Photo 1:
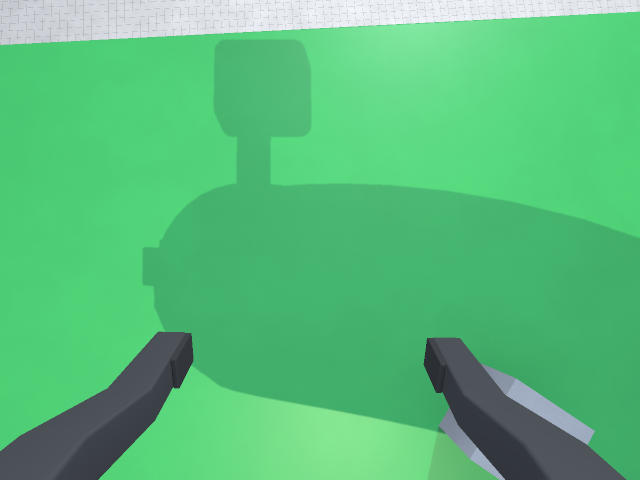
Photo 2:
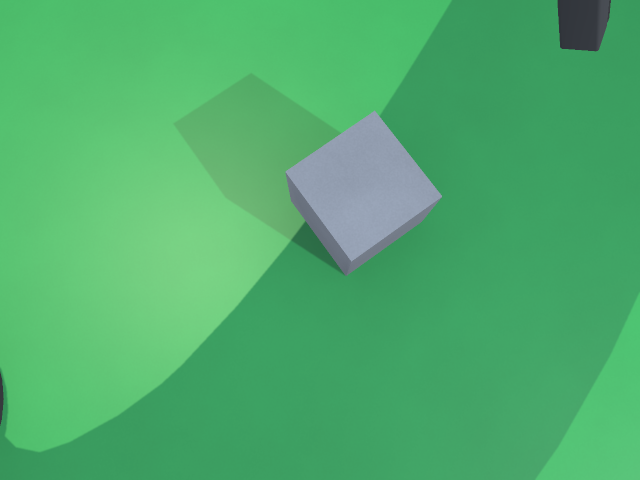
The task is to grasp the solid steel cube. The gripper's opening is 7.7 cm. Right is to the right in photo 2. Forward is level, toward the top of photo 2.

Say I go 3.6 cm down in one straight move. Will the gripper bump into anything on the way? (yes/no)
no
